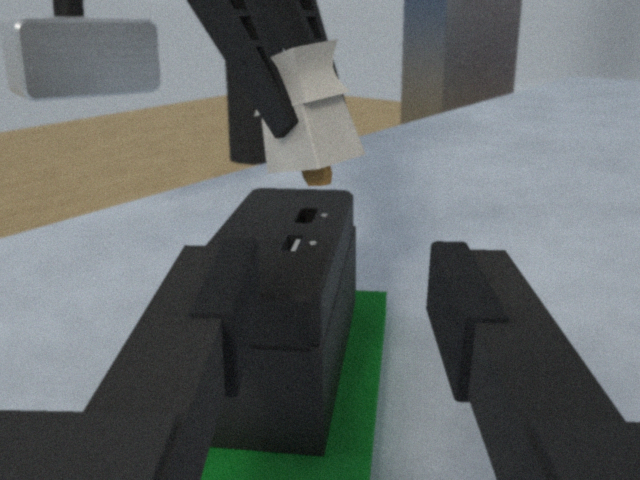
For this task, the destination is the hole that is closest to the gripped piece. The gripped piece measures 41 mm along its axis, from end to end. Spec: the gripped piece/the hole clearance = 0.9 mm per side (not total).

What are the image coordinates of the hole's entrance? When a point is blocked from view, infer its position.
x=306, y=215
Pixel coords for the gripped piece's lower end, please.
x=319, y=184
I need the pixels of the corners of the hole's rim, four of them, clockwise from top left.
x=301, y=207, x=318, y=208, x=311, y=223, x=293, y=222
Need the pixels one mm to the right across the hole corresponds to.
3.1
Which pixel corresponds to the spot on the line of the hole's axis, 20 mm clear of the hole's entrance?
x=304, y=155
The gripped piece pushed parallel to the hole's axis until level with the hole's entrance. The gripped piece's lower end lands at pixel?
x=320, y=218
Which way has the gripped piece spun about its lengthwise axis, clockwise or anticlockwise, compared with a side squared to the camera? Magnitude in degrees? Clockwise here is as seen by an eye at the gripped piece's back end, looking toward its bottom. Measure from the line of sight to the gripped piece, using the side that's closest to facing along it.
31° anticlockwise
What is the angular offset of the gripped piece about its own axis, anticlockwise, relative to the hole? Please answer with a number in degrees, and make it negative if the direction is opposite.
42
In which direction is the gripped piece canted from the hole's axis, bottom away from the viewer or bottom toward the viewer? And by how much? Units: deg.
9° toward
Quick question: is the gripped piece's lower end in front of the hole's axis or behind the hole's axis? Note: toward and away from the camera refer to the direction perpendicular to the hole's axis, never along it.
in front
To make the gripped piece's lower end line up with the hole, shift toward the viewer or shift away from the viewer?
away
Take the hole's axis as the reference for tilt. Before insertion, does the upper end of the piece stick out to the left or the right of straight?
left
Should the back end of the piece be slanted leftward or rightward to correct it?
It should be slanted rightward.
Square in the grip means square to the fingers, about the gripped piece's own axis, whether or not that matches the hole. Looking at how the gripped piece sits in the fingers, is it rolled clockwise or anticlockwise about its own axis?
clockwise
